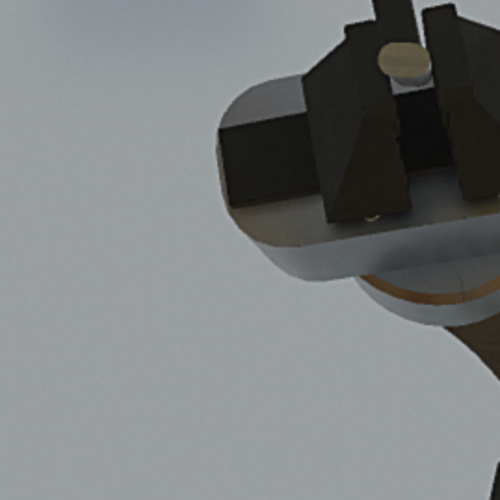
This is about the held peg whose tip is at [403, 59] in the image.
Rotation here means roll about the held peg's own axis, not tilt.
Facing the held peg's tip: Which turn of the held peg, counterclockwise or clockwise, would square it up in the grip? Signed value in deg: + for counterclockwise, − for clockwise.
+15

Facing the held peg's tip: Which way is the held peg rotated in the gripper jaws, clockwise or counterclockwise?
Clockwise

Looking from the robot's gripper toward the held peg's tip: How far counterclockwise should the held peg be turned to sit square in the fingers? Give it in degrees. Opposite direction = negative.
-15

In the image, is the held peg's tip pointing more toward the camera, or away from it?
Toward

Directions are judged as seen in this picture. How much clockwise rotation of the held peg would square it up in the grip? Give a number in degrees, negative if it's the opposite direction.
-15
